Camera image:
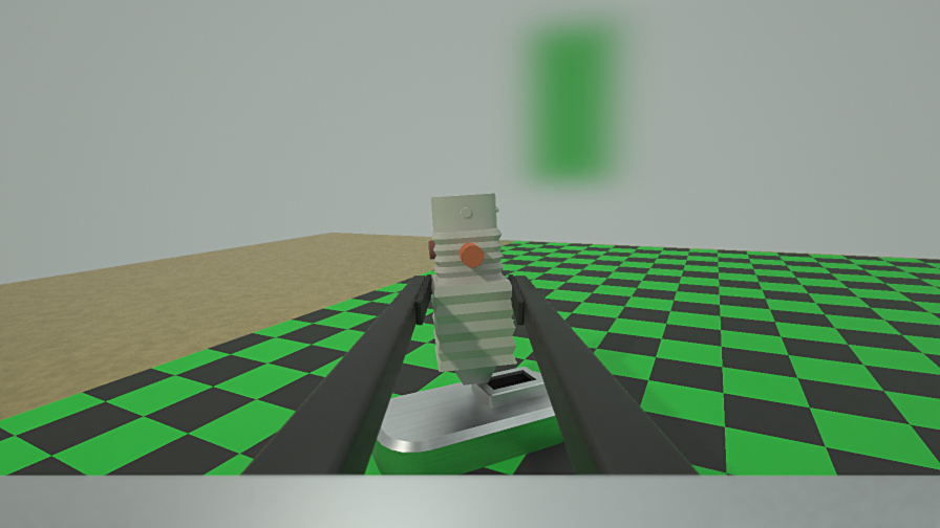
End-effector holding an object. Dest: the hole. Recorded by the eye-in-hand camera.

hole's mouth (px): [509, 379]
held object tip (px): [475, 381]
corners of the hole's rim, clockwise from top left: [484, 379], [522, 371], [534, 379], [494, 388]
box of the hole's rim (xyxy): [484, 371, 534, 388]
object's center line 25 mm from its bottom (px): [470, 301]
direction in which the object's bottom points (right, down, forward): [0.06, 0.99, 0.16]
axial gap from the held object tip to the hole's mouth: 0.7 mm
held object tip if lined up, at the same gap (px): [509, 377]
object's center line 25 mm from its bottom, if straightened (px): [473, 301]
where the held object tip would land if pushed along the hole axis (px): [475, 383]
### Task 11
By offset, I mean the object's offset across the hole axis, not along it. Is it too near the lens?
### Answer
Yes
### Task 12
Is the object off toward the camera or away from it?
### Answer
toward
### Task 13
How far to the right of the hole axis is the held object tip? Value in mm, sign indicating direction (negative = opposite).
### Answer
-10.3
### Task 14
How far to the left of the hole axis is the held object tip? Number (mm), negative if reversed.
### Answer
+10.3
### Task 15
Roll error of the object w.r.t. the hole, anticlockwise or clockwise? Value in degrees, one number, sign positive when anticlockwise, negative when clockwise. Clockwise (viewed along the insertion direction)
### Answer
-17.2
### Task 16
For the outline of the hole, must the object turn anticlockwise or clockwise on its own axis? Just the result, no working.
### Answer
anticlockwise
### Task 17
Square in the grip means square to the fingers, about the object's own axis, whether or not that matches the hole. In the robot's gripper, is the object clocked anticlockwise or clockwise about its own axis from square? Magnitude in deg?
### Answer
7.4 degrees anticlockwise
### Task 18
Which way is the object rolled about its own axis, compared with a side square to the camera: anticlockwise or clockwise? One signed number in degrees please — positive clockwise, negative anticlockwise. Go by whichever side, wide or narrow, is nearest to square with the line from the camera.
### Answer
-6.5
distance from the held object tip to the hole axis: 10.7 mm
